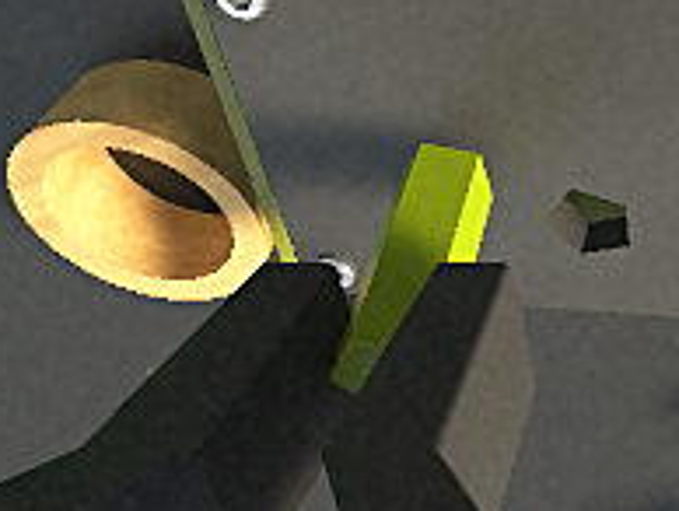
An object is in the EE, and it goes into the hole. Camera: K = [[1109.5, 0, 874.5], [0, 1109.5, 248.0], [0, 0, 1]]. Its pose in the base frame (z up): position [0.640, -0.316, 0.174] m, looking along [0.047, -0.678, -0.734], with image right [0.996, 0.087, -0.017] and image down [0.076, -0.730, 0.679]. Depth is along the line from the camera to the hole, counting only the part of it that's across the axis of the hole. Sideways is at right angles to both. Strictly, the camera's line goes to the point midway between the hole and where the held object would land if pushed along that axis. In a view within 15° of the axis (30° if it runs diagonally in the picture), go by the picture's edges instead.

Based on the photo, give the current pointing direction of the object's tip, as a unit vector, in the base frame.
[-0.09, 0.00, -1.00]
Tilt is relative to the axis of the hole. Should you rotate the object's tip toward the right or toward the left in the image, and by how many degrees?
Toward the right, 5°
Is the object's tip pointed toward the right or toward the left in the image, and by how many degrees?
Toward the left, 5°
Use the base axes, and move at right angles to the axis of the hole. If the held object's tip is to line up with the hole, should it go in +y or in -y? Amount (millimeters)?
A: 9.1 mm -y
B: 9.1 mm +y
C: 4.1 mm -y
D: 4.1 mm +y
A
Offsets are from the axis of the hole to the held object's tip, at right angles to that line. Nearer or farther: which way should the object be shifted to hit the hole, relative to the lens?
Farther
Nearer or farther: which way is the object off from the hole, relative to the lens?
Nearer
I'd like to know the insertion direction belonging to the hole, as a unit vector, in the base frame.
[0.00, 0.00, -1.00]
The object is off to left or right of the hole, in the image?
Left
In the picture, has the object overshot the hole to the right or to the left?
It has overshot to the left.
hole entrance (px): (590, 223)
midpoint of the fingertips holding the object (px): (402, 329)
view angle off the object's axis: 42°
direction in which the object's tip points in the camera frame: [-0.07, -0.68, 0.73]
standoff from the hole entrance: 3.0 mm
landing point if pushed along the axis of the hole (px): (455, 160)
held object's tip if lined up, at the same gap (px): (585, 238)
